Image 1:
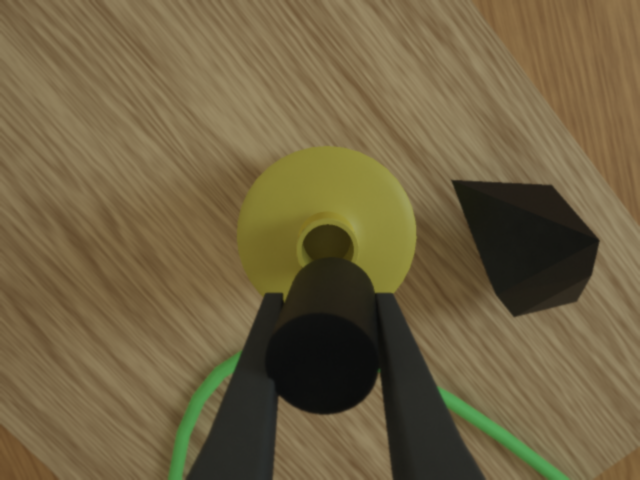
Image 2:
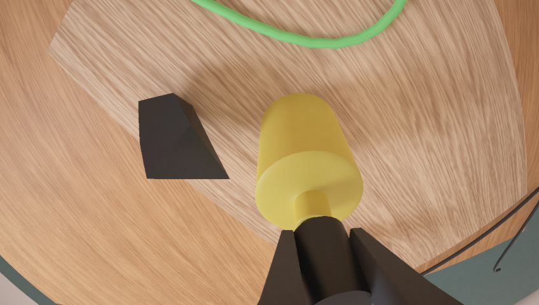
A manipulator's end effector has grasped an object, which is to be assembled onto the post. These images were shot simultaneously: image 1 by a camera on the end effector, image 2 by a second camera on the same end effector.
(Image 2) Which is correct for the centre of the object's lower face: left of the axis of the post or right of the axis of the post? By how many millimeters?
right, 0.9 mm
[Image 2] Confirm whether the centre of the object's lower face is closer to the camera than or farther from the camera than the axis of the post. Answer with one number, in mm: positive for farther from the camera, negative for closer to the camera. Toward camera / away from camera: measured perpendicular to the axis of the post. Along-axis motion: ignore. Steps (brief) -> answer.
Leading end at [318, 236], post at [314, 227]
Gap along the axis ≈ 11.8 mm
Pushed straight on, it lands at [314, 213]
Its miss has a component of 14.3 px closer to the camera
Scale that way ≈ 1.6 px/mm
Offset = 14.3 / 1.6 = 8.9 mm
So: -8.9
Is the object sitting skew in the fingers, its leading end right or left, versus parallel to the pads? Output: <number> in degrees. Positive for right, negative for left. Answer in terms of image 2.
-5
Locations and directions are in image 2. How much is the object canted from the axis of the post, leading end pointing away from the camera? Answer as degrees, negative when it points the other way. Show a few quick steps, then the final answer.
Leading end at [318, 236]
20 mm back along its center line: [331, 279]
If it were straight, that would be at [325, 283]
The difference has a component of 2.3 px closer to the camera
At about 1.44 px/mm, that's 2.3 / 1.44 = 1.6 mm
Its back end leans asin(1.6 / 20) = 5° that way, so its leading end points farther from the camera
So: 5
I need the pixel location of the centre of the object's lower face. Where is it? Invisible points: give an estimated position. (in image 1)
[332, 297]
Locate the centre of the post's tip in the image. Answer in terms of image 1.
[327, 250]
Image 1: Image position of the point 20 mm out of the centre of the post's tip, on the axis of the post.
[329, 268]
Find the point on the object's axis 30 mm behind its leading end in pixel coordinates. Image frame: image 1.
[321, 361]
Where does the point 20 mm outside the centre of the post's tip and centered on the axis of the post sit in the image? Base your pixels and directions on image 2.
[320, 267]
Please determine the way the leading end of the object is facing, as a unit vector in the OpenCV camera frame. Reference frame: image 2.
[-0.09, -0.46, 0.88]
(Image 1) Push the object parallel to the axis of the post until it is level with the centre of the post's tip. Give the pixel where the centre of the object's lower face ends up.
[331, 284]
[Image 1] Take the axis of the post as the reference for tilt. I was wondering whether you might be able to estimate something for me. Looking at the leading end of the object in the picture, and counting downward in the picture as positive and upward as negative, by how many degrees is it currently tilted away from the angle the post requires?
-6°
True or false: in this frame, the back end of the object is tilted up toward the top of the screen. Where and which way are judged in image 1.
False
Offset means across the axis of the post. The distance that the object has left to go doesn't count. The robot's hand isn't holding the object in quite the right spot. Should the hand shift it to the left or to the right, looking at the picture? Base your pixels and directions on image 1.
It should shift it to the left.
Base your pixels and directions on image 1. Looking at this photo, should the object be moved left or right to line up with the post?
It should be moved left.
